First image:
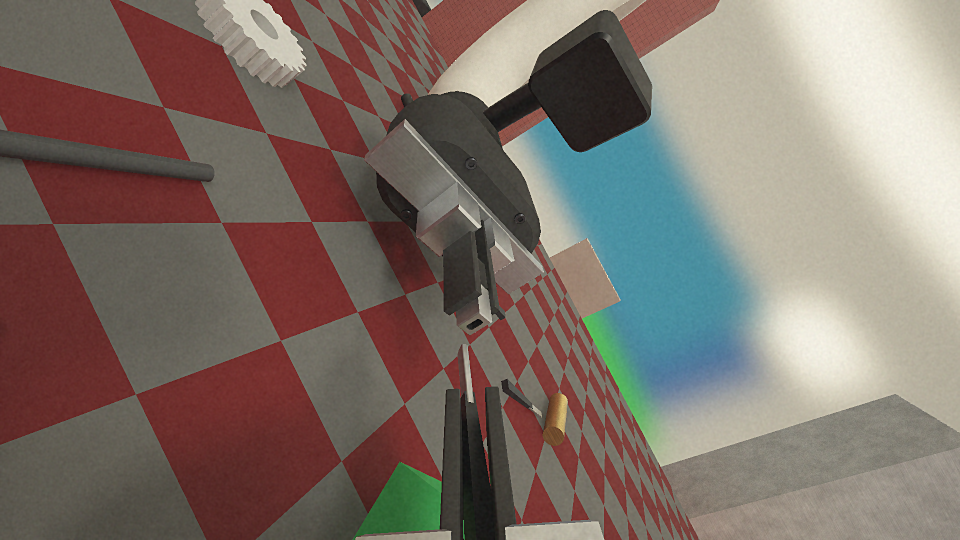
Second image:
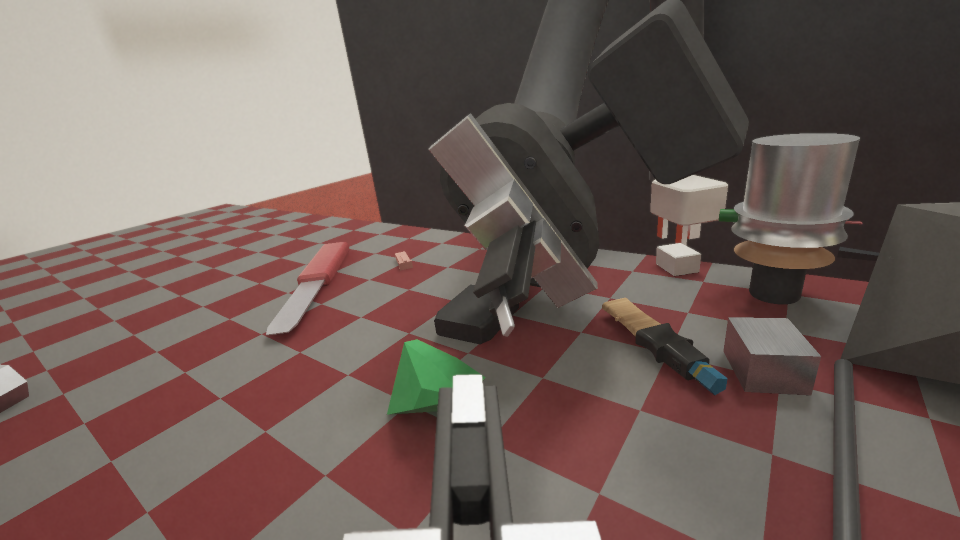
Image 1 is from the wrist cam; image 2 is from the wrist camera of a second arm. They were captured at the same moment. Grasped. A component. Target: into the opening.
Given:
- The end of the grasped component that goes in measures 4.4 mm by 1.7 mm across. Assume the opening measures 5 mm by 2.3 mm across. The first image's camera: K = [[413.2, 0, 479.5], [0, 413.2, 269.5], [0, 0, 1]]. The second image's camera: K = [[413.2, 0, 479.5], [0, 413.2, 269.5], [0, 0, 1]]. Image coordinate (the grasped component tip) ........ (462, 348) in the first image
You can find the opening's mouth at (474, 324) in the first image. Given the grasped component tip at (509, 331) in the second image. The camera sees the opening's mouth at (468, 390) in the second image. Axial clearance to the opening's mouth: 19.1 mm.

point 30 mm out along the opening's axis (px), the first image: (482, 409)
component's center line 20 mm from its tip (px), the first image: (469, 419)
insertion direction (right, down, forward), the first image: [-0.07, -0.63, 0.77]
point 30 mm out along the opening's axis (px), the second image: (466, 324)
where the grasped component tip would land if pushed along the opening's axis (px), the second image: (517, 374)
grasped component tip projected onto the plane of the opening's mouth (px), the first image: (459, 298)
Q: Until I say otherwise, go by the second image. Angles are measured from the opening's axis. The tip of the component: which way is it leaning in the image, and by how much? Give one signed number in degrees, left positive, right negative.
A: -3°
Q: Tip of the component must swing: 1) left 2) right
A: 1
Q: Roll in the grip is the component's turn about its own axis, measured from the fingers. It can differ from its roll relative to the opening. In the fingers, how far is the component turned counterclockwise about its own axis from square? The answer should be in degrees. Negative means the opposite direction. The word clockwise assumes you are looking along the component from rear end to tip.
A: -20
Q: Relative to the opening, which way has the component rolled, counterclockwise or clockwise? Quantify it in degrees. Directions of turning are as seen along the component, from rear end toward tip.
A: 33° counterclockwise
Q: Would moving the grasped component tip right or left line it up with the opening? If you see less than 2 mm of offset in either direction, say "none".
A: left
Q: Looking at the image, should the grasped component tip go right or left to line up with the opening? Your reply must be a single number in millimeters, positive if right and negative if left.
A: -12.1
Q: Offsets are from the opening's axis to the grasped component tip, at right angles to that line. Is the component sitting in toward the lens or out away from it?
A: in
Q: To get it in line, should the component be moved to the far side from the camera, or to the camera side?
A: To the far side from the camera, 2.8 mm.
